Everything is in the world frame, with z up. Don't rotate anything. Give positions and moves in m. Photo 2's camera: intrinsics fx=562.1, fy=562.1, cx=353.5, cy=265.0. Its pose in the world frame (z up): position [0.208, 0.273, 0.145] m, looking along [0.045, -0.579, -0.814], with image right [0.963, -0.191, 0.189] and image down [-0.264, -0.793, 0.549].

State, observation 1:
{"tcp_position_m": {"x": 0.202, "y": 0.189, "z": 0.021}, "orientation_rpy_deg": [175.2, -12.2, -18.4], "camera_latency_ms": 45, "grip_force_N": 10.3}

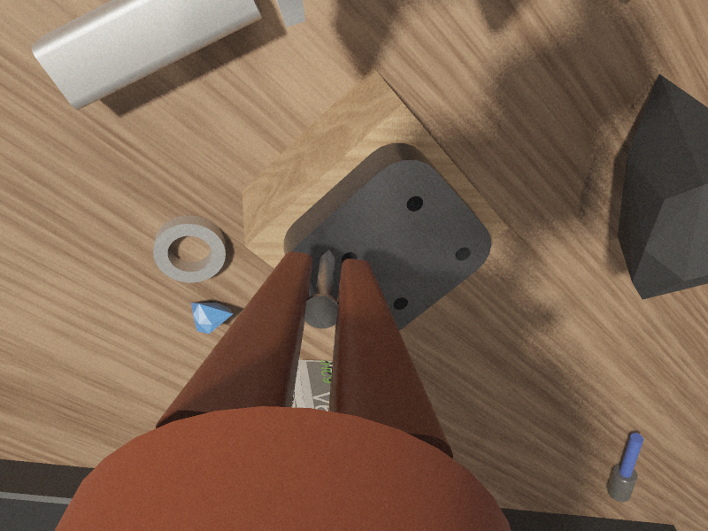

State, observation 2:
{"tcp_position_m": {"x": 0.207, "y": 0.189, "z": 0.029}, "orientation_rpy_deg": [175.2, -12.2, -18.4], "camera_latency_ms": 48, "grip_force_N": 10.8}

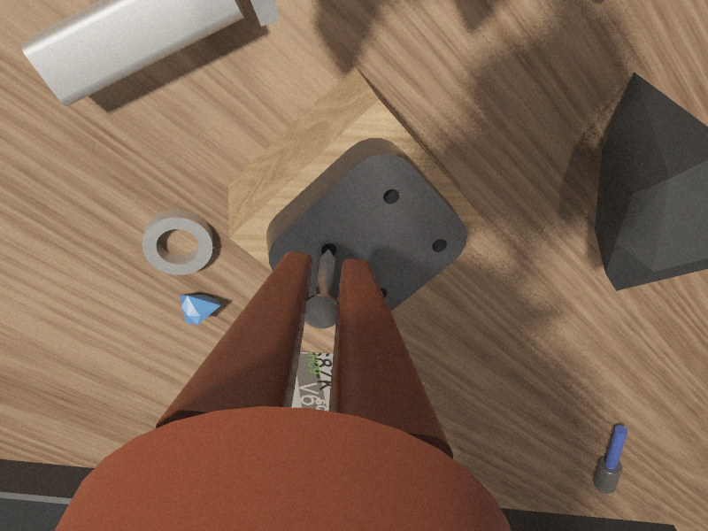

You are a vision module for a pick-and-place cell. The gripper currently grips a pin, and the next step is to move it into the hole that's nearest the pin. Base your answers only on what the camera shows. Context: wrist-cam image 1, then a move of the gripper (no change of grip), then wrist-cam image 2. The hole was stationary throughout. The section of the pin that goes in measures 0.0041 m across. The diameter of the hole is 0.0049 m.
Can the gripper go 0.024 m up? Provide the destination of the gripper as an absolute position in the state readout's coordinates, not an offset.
{"x": 0.207, "y": 0.189, "z": 0.053}
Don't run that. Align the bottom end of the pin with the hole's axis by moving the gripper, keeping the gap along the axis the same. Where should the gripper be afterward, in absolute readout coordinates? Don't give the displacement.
{"x": 0.207, "y": 0.182, "z": 0.029}
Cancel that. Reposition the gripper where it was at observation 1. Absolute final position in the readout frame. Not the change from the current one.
{"x": 0.202, "y": 0.189, "z": 0.021}
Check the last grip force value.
10.8 N
